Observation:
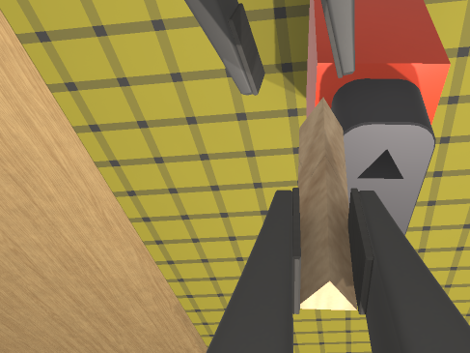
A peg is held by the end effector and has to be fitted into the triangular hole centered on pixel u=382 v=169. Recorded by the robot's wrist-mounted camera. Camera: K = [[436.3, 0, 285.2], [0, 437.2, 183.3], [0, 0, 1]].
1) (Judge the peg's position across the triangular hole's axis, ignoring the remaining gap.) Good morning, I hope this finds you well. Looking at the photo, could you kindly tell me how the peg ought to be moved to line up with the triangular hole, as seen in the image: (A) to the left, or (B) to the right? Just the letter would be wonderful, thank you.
B

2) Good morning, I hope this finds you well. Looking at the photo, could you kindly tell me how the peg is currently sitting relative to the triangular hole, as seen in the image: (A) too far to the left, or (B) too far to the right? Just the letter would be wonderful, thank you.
A

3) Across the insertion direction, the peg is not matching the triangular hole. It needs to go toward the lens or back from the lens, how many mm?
Back from the lens, 28.0 mm.

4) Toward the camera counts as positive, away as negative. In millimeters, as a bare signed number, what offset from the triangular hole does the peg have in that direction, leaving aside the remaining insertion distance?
28.0

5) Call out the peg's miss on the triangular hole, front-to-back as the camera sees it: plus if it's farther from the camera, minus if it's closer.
-28.0 mm
